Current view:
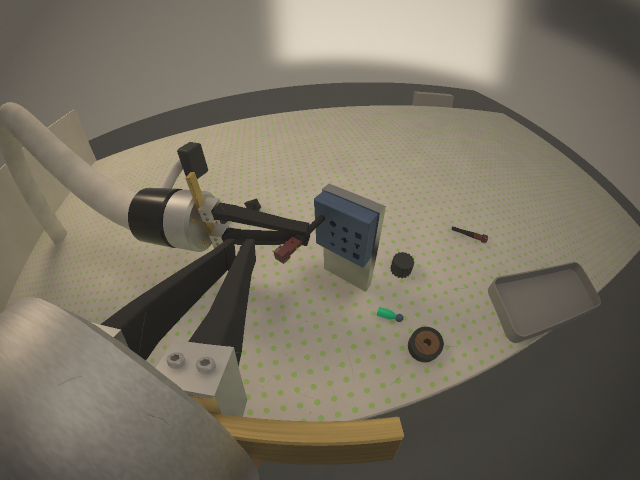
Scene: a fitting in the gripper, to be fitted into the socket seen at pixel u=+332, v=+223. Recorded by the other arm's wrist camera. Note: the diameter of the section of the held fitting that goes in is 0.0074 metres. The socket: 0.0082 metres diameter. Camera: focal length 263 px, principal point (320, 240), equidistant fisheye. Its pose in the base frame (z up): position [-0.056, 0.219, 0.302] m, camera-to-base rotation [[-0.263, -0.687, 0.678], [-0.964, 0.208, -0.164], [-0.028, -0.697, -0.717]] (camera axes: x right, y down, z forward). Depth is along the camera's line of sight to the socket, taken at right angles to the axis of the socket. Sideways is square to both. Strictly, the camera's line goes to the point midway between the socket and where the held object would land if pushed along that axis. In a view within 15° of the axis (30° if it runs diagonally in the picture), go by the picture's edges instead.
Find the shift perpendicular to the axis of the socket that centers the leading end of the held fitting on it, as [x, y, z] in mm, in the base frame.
[-10.3, -8.1, -2.5]
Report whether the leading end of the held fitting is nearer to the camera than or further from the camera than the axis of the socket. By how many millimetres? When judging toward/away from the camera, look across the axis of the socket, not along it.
5.1 mm further
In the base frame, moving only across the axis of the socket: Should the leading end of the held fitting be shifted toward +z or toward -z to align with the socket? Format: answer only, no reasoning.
-z
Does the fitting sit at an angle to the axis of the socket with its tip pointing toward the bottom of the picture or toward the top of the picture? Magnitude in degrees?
0.1° down
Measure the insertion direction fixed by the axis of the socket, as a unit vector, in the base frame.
[0.62, -0.79, 0.00]
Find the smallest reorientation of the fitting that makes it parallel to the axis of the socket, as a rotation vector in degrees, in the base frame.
[-1, -1, 0]
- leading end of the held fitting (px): (322, 217)
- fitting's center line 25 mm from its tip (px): (308, 230)
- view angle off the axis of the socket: 52.4°
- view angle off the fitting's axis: 52.1°
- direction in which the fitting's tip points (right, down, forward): [0.59, -0.58, 0.56]
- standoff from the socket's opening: 0.2 mm
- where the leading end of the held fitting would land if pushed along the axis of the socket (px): (322, 217)
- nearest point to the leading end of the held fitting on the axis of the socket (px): (332, 224)
